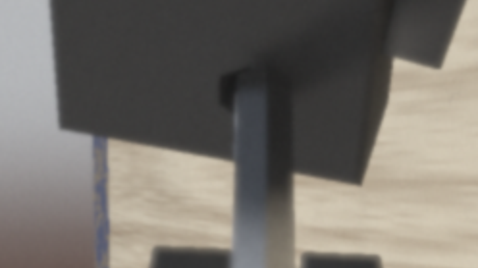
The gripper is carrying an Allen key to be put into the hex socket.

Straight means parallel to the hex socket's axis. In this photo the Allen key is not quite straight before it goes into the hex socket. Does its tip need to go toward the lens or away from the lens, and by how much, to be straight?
Toward the lens, 8°

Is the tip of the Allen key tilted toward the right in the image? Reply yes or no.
no

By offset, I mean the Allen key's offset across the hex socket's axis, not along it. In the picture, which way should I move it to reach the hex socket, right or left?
left

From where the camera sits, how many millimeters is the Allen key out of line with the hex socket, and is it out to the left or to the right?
1.3 mm, to the right

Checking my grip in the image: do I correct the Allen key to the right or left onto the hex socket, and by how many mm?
Left, 1.3 mm

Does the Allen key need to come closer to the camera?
No.

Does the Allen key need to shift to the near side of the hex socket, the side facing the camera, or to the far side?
far

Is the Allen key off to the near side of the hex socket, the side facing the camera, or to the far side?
near
